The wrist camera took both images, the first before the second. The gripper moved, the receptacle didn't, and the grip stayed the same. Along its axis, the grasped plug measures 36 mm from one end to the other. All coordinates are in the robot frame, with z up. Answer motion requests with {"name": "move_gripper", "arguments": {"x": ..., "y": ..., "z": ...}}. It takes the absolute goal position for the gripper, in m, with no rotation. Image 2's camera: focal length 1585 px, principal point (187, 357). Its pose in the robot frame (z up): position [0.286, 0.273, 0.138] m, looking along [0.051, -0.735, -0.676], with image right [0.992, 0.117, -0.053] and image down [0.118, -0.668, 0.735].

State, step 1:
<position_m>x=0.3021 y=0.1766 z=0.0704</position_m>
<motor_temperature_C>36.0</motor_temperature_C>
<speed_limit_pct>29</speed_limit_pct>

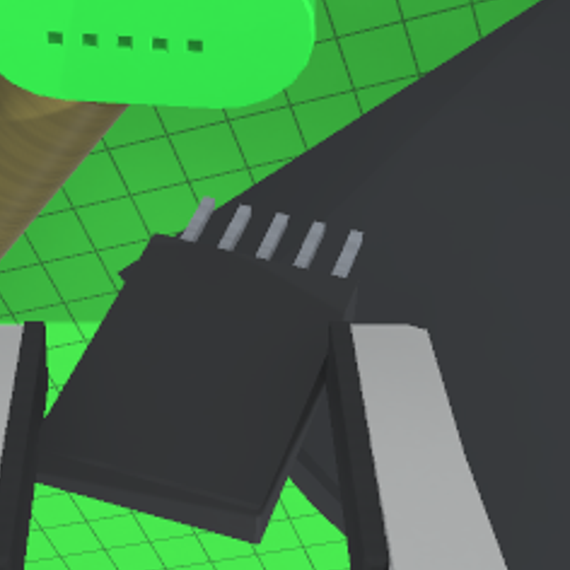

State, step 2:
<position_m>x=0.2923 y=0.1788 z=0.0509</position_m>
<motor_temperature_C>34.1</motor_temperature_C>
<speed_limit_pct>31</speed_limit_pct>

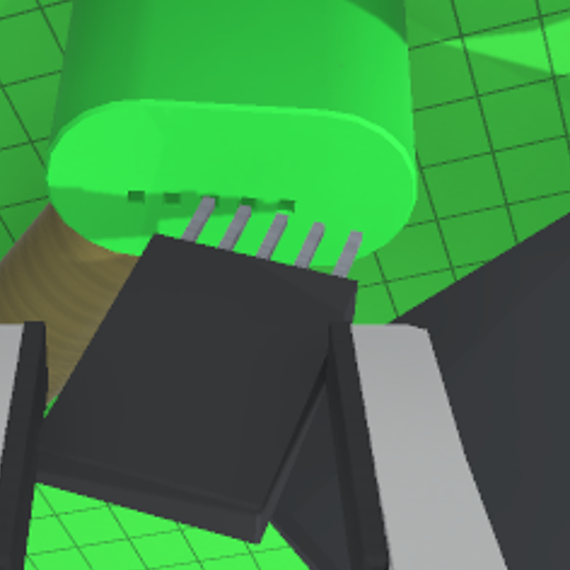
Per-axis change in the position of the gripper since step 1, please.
x=-0.0098 y=0.0022 z=-0.0195
